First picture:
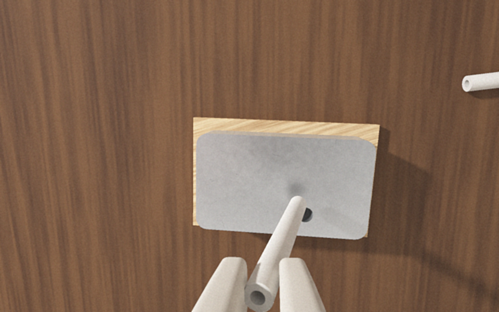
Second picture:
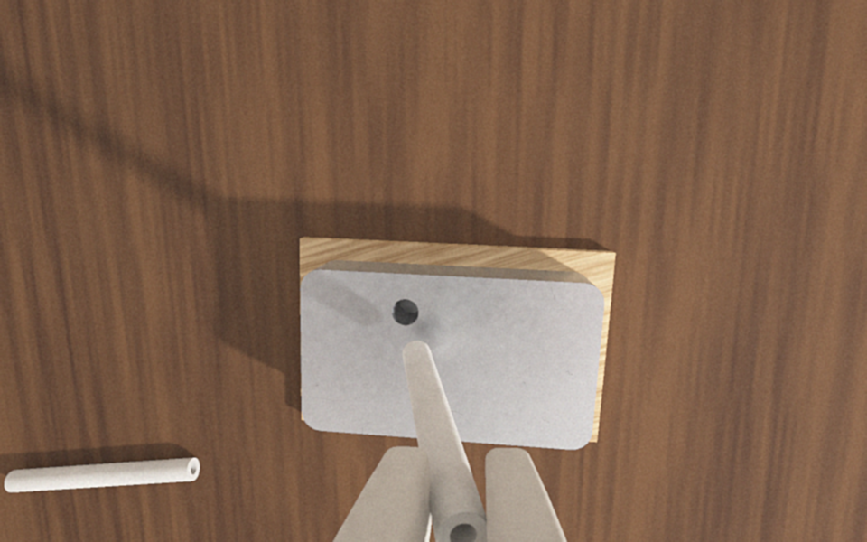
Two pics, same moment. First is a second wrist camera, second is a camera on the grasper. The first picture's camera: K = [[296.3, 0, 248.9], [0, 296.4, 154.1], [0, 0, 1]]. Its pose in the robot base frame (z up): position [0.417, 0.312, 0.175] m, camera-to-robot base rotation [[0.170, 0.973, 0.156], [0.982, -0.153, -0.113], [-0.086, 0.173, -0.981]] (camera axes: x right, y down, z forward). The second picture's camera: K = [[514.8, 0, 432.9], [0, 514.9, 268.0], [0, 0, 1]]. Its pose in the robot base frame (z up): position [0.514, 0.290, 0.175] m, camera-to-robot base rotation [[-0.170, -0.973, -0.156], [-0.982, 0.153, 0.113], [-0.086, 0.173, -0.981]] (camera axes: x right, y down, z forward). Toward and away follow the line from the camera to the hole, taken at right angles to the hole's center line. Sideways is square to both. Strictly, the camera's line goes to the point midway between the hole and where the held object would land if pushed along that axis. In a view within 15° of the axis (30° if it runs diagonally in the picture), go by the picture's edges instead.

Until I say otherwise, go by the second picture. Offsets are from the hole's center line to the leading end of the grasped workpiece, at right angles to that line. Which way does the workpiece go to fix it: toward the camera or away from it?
Toward the camera, 7 mm.
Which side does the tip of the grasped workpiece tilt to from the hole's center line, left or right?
Left
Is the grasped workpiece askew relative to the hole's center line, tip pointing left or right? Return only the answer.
Left
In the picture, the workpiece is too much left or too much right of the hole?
Too much right
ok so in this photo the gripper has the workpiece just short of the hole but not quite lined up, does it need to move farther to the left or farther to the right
farther to the left
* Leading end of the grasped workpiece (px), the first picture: (298, 204)
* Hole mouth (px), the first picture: (305, 214)
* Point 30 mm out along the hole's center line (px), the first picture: (312, 240)
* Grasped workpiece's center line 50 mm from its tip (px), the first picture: (278, 250)
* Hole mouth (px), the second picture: (405, 312)
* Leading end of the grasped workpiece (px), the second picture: (416, 353)
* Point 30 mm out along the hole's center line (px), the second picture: (388, 343)
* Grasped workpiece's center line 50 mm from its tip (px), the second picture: (439, 443)
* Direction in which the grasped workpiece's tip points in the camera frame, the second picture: [-0.12, -0.19, 0.98]
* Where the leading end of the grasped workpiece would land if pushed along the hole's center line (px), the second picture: (420, 342)
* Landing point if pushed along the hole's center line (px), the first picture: (296, 197)
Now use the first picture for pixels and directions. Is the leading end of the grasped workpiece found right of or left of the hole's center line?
Left
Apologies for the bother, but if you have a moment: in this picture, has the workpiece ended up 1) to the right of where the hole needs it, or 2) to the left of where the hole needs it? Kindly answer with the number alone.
2
